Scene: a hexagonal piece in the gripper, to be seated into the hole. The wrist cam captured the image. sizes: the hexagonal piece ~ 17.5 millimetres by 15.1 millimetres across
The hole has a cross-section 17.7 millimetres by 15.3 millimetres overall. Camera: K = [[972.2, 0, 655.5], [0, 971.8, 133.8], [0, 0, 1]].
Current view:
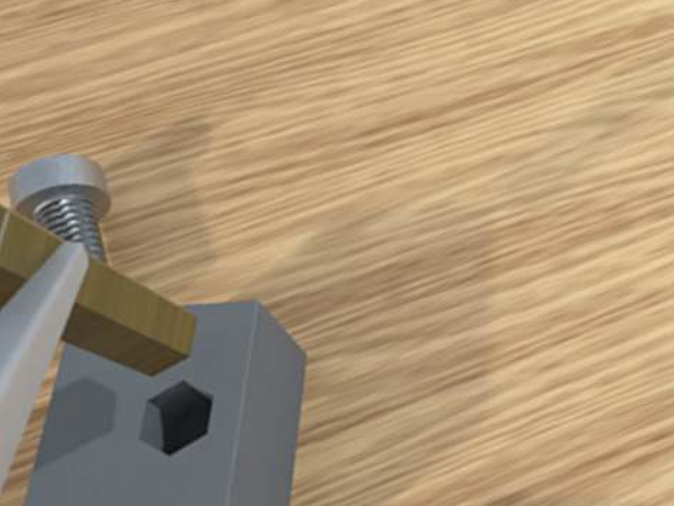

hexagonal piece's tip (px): (161, 337)
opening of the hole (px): (176, 417)
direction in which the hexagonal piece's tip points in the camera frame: [0.02, 0.42, 0.91]
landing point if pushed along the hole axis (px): (192, 363)
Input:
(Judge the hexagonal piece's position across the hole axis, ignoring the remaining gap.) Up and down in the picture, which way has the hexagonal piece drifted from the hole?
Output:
Up
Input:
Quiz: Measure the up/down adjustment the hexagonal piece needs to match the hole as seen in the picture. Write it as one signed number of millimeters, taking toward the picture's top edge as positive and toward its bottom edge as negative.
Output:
-13 mm
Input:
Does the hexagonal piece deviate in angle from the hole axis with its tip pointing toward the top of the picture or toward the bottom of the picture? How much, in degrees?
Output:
up, 7 degrees
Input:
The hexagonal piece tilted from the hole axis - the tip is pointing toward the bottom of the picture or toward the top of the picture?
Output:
up
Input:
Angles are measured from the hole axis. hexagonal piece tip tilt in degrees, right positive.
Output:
2
